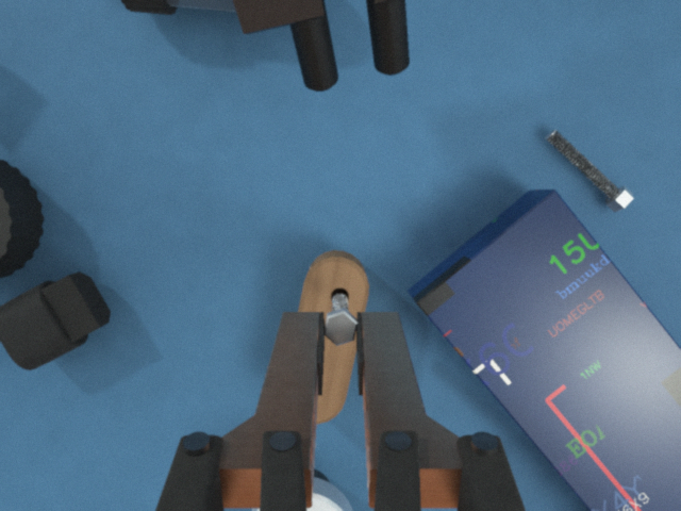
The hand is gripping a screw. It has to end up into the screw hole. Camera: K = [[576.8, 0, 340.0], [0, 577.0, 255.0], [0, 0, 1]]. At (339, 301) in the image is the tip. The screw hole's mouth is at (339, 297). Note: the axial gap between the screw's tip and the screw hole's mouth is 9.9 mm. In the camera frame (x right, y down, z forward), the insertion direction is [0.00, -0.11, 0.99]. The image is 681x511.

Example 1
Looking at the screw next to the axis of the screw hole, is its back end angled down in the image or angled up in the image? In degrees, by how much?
0.0°

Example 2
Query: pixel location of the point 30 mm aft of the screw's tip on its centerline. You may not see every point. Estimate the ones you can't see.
(340, 323)

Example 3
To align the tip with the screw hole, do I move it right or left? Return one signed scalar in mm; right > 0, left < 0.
0.0

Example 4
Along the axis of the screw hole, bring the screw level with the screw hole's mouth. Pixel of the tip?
(339, 295)

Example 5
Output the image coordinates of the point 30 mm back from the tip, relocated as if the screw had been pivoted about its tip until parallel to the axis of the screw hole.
(339, 323)

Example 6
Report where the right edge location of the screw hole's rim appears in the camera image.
(349, 297)

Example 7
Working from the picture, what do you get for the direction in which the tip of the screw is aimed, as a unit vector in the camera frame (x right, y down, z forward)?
[-0.01, -0.11, 0.99]

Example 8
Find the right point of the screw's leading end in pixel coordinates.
(347, 301)

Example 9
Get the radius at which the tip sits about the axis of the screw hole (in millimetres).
0.4 mm
